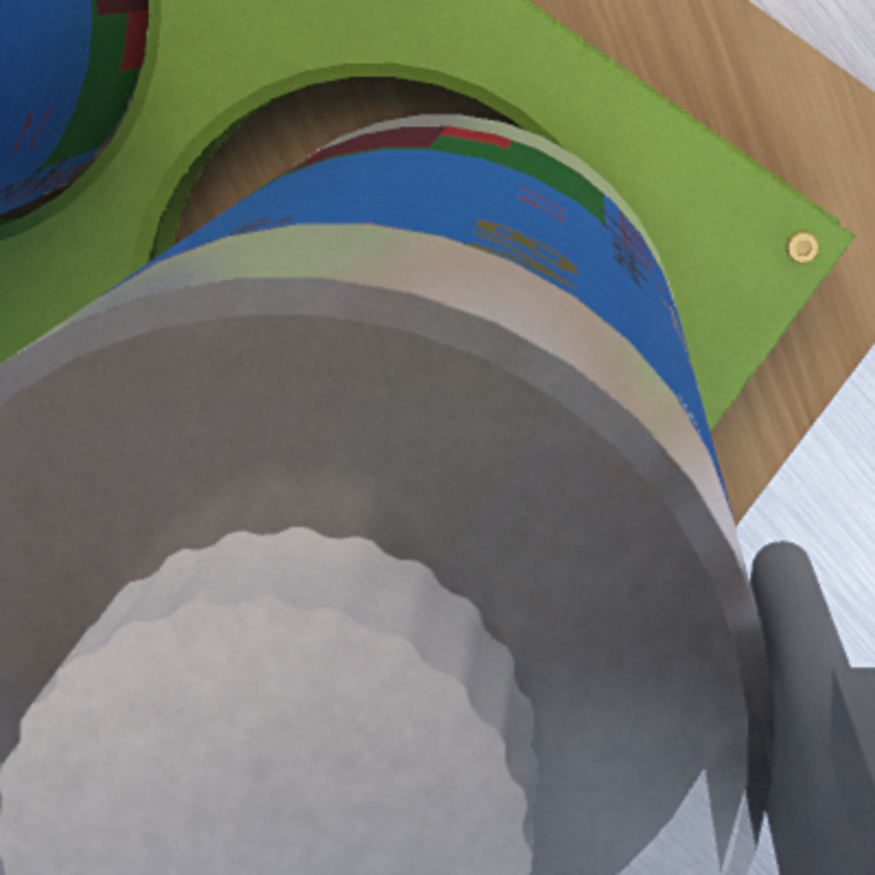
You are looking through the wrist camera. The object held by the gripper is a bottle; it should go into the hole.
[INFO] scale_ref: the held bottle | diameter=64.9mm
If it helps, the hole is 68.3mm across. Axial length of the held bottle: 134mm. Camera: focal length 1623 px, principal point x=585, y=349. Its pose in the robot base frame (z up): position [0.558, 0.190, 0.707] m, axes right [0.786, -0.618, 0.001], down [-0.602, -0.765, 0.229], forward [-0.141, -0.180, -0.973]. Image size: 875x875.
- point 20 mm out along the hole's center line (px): x=360, y=348
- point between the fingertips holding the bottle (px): x=340, y=642
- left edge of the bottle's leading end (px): x=230, y=345
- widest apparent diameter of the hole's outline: 476 px
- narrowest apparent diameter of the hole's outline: 456 px
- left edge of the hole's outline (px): x=142, y=316
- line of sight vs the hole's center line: 14.0°
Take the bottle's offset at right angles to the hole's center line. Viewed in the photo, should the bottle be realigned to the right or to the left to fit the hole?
Left
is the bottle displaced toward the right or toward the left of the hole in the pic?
toward the right
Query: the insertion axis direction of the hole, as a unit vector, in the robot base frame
[0.00, 0.00, -1.00]
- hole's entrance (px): x=379, y=316
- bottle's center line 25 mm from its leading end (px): x=430, y=390
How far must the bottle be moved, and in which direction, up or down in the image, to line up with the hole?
2.8 mm up
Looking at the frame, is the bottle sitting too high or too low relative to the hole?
Too low
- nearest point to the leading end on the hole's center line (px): x=373, y=325
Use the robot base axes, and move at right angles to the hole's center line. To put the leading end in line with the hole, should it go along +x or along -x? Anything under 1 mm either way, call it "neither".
-x
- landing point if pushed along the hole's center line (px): x=450, y=335
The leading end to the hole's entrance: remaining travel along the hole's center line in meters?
Hard to tell when looking along the axis: probably 0.0000 to 0.0210 m. A side view would help.
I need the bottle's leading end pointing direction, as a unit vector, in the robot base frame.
[0.00, 0.00, -1.00]
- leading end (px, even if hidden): x=446, y=345
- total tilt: 0.0°
